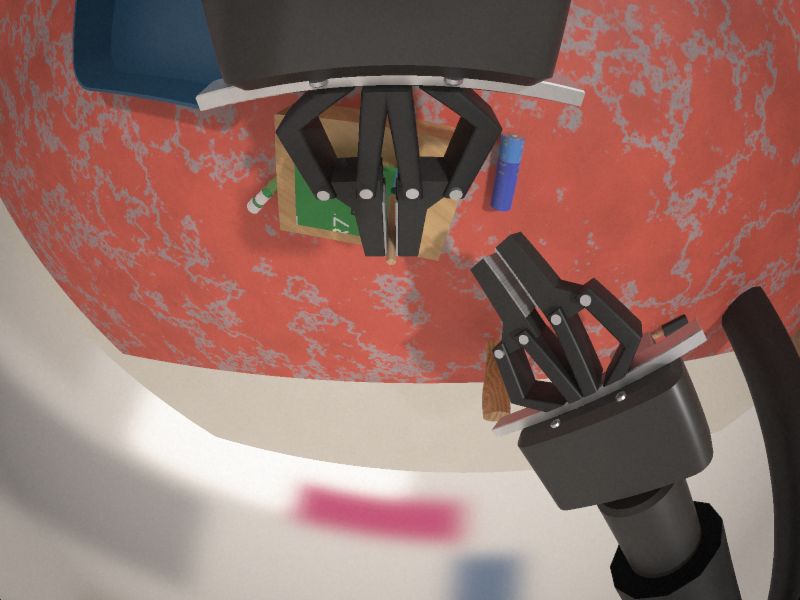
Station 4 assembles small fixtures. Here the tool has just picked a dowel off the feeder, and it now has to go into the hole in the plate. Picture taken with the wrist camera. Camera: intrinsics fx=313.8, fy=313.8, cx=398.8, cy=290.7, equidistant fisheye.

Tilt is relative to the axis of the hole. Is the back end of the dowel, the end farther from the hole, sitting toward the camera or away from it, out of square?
Away from it
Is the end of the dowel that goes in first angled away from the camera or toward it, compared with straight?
toward
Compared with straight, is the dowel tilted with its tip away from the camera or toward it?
It's tilted with its tip toward the camera.
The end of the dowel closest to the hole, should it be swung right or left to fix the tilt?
It should be swung right.
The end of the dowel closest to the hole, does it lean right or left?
It leans left.
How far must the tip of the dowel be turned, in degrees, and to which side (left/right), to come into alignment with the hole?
9 degrees, right
